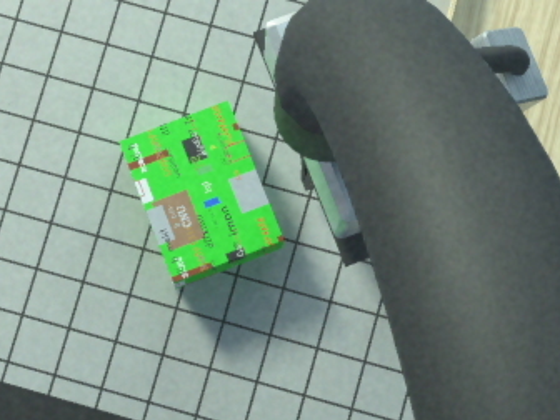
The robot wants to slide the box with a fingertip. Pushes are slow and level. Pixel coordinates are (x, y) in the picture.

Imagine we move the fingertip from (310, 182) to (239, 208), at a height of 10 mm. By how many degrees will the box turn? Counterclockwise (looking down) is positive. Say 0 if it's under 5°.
-9
